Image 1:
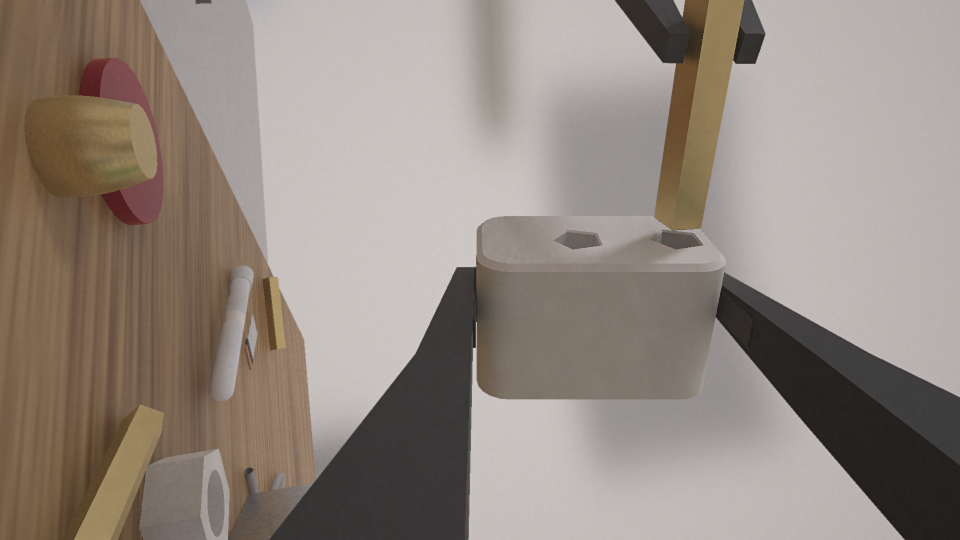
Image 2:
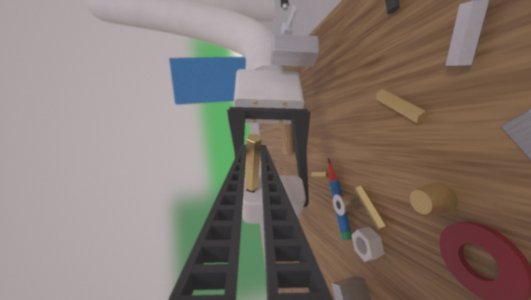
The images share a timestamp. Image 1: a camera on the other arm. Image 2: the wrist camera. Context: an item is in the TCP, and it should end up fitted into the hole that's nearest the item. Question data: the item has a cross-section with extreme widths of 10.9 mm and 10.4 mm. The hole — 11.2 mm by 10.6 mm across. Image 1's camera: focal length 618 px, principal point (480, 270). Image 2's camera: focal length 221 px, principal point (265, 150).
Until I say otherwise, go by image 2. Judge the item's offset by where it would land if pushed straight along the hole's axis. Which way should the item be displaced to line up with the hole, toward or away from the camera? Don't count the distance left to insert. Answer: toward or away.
away
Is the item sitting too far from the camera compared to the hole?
No
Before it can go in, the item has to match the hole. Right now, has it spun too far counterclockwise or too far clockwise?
clockwise
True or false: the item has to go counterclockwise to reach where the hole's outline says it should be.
True.
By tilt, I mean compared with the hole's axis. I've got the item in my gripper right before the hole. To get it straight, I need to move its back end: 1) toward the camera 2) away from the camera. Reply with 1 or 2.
1
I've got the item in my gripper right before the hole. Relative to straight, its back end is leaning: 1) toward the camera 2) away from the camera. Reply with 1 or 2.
2
